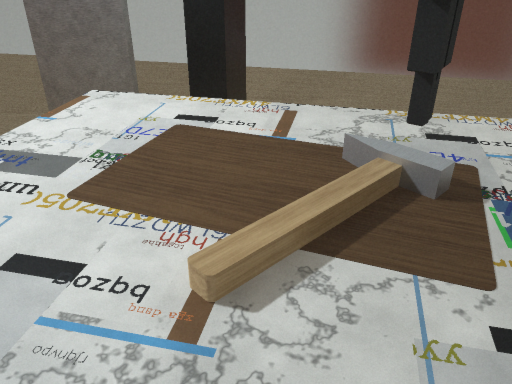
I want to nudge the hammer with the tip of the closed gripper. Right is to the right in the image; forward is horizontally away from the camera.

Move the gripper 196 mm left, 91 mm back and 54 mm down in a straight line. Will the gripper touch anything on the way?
No
